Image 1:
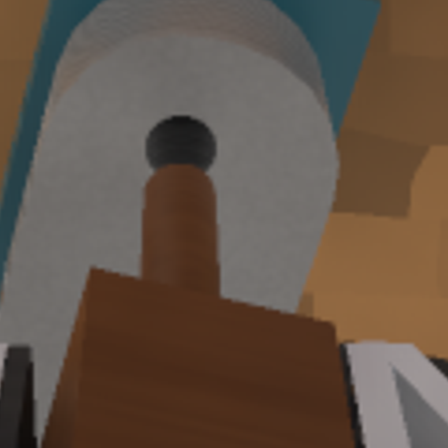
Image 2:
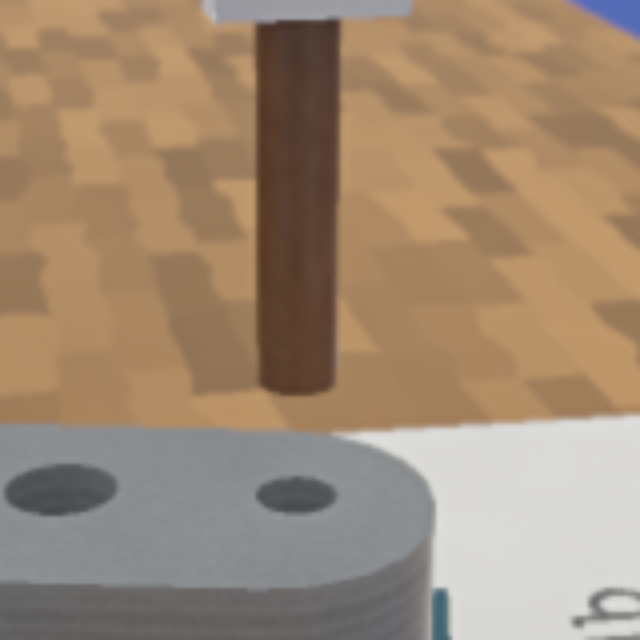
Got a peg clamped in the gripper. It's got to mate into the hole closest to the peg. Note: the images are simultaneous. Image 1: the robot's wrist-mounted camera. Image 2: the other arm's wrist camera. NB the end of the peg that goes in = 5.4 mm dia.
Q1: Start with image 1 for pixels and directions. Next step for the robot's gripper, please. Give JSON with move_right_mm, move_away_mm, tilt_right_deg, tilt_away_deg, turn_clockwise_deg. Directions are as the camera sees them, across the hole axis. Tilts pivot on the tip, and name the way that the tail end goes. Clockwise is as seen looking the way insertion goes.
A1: {"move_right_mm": 0.1, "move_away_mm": 0.0, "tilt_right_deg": 0, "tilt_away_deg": 0, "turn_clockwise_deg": 0}
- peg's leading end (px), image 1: [179, 196]
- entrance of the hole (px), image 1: [180, 148]
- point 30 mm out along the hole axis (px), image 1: [181, 344]
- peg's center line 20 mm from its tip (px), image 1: [180, 332]
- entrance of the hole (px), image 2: [296, 495]
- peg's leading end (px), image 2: [297, 380]
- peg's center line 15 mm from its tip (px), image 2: [297, 167]
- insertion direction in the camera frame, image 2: [0.00, 0.92, 0.38]
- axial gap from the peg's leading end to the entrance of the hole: 8.7 mm
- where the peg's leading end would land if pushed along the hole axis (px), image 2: [297, 494]
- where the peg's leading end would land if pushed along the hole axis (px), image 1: [179, 148]

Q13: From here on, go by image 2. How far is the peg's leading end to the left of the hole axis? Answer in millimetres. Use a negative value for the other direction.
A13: 0.0
